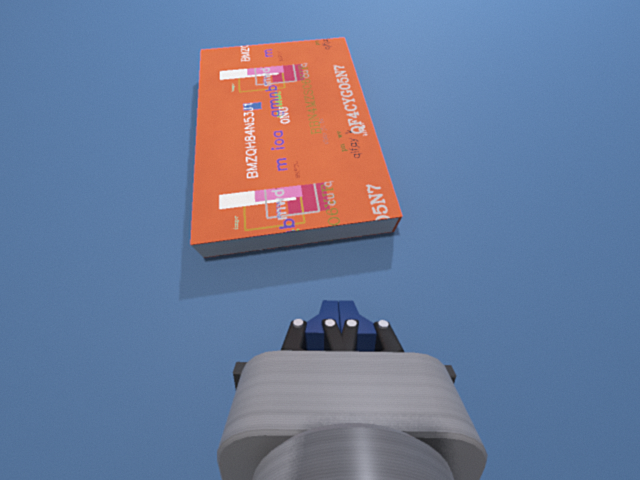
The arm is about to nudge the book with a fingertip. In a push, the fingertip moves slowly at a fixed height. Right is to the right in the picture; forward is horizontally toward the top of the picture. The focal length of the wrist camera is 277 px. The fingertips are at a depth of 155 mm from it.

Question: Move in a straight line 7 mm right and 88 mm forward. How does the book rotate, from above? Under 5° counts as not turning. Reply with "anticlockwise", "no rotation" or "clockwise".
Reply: anticlockwise
